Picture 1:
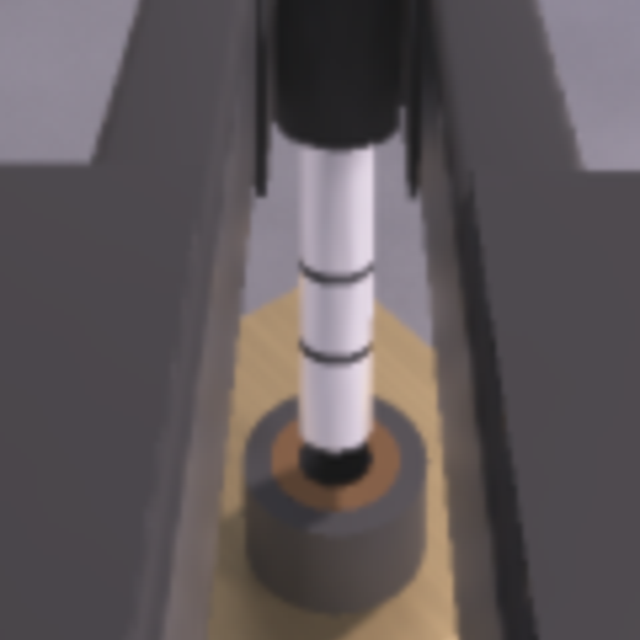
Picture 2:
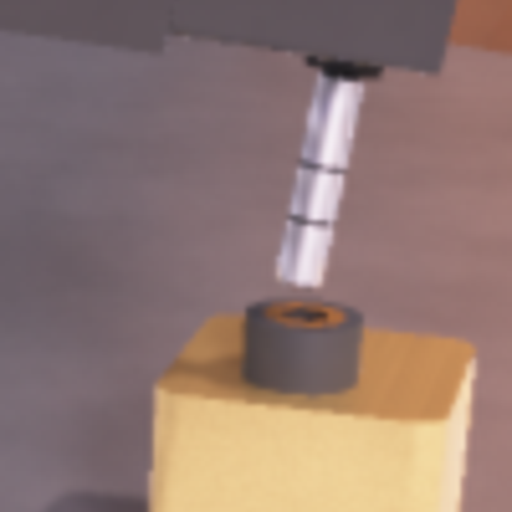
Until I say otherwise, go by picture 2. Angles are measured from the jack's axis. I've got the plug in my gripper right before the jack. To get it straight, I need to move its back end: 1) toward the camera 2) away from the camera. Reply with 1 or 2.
1

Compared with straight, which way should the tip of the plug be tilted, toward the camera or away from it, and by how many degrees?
Away from the camera, 6.5°

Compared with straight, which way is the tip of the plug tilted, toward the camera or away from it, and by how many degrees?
Toward the camera, 6.5°

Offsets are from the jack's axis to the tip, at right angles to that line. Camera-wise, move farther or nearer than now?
Farther

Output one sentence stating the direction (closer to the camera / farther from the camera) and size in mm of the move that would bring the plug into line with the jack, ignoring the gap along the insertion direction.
Move it 1.2 mm farther from the camera.

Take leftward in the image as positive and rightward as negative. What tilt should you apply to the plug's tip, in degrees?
-7.8°

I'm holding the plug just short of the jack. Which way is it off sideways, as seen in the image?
Left.

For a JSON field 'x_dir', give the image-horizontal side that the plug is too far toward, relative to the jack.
left

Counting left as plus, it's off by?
1.4 mm
